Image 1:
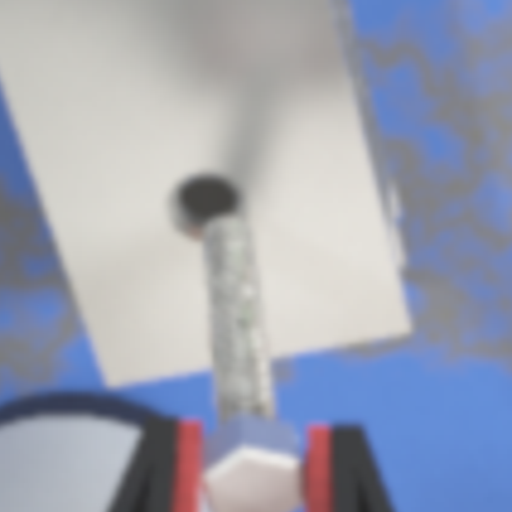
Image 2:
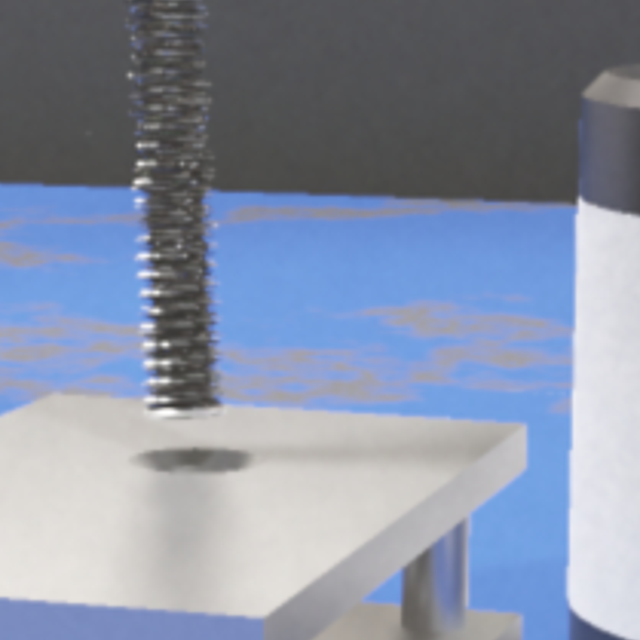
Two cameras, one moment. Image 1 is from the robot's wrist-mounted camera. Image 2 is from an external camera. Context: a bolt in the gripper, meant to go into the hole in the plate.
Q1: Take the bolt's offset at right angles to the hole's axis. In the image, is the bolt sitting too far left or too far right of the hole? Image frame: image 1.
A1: Right
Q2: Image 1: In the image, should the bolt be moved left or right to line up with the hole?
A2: Left
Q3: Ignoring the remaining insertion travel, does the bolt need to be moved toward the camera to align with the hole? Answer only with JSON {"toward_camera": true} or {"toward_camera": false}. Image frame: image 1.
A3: {"toward_camera": true}
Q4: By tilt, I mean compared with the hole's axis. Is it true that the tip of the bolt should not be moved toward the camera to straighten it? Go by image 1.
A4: Yes
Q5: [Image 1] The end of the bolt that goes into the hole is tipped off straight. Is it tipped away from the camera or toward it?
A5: toward
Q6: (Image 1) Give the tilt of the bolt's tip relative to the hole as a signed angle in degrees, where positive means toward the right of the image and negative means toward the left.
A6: -5.4°
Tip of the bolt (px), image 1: (227, 236)
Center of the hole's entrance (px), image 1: (207, 207)
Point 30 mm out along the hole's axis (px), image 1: (193, 358)
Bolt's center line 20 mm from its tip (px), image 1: (238, 341)
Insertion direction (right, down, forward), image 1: [0.09, -0.49, 0.87]
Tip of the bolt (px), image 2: (185, 415)
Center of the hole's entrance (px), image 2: (196, 460)
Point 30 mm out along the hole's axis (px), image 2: (200, 28)
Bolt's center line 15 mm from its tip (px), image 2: (175, 202)
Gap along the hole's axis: 0.26 cm
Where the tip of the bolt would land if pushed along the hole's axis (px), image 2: (185, 451)
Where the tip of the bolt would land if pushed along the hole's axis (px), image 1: (228, 224)
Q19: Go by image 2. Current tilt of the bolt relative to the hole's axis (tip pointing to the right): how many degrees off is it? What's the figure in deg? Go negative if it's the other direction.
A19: 3.2
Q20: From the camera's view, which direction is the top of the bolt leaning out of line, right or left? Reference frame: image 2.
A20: Left
